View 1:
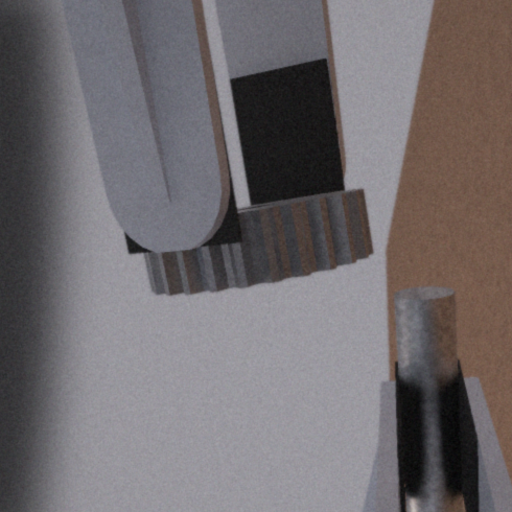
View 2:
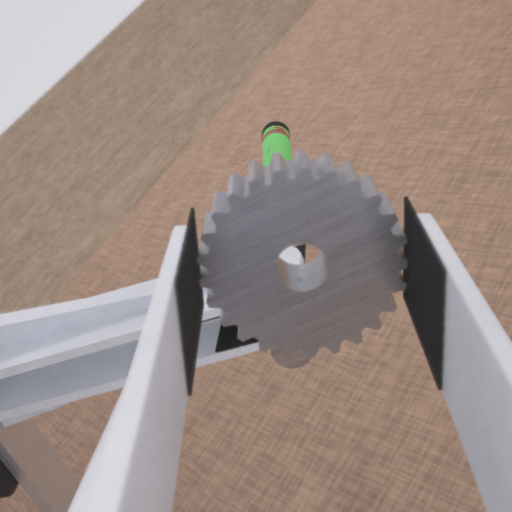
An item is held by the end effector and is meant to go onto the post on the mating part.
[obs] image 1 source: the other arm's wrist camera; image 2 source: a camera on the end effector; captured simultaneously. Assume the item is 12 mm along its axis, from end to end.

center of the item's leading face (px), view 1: (263, 270)
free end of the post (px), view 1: (424, 292)
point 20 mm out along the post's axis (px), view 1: (418, 176)
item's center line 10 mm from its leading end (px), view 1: (254, 219)
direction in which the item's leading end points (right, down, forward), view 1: [0.17, 0.97, 0.19]
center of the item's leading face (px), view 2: (298, 242)
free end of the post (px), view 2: (292, 351)
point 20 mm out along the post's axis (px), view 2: (296, 411)
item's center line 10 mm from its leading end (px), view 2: (301, 262)
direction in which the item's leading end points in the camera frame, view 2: [0.07, -0.33, 0.94]
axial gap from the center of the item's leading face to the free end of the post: 0.34 cm
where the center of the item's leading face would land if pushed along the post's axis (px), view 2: (297, 234)
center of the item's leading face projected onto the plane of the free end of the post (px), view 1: (265, 287)
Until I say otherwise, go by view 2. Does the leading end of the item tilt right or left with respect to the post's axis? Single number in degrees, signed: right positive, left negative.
-1
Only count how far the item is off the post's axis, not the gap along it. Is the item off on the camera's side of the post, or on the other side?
the camera's side
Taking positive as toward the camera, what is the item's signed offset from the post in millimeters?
+33.1 mm
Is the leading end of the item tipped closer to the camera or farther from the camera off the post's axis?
farther
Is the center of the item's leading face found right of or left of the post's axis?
right
